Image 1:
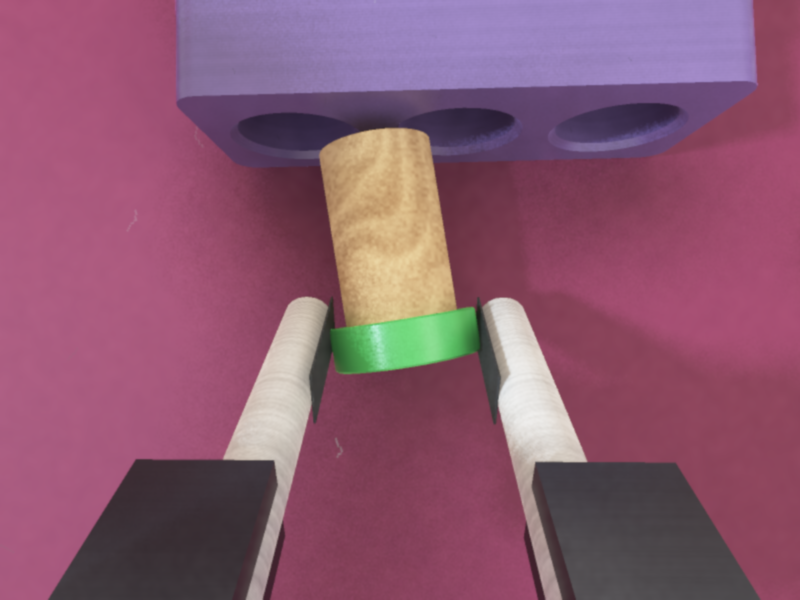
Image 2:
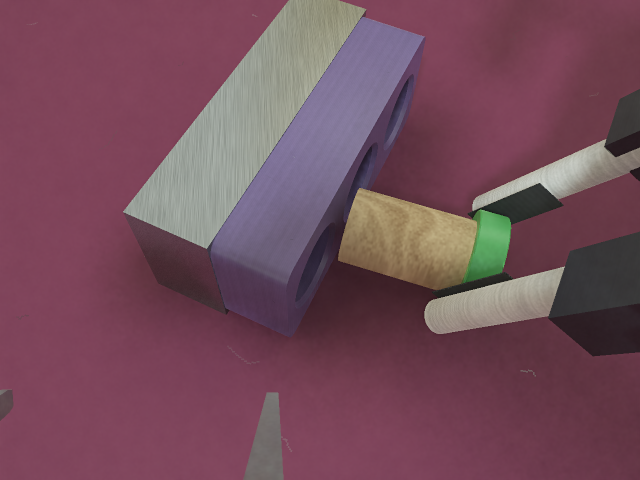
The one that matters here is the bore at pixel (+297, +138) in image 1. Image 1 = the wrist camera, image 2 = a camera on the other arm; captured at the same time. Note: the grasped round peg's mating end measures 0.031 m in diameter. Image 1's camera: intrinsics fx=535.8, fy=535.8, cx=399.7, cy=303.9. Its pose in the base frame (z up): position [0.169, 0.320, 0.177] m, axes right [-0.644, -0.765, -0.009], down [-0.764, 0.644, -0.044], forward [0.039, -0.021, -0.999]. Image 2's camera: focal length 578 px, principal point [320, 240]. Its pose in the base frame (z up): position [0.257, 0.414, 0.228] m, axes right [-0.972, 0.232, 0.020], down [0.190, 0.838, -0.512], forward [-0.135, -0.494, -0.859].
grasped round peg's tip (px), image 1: [374, 149]
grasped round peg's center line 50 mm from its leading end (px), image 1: [402, 325]
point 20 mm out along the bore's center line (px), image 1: [299, 208]
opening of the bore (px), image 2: [316, 265]
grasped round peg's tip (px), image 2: [349, 224]
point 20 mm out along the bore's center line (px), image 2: [362, 285]
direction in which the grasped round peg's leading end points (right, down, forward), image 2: [-0.95, -0.28, 0.11]
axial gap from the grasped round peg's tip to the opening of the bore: 4.5 mm
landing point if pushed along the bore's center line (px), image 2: [339, 220]
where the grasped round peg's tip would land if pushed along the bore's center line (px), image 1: [374, 133]
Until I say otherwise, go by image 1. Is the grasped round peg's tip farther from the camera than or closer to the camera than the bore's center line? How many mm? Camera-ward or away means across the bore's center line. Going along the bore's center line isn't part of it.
closer, 5.1 mm
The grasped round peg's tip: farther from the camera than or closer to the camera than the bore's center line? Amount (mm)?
closer, 5.1 mm
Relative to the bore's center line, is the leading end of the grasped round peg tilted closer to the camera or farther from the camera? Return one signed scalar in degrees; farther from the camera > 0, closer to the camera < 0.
-0.7
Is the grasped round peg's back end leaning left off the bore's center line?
no
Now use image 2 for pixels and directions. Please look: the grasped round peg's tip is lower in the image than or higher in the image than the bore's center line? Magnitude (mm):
higher, 20.4 mm
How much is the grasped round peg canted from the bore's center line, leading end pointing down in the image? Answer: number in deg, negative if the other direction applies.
6.0
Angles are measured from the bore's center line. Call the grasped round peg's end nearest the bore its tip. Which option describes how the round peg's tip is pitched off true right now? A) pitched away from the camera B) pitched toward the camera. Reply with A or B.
B
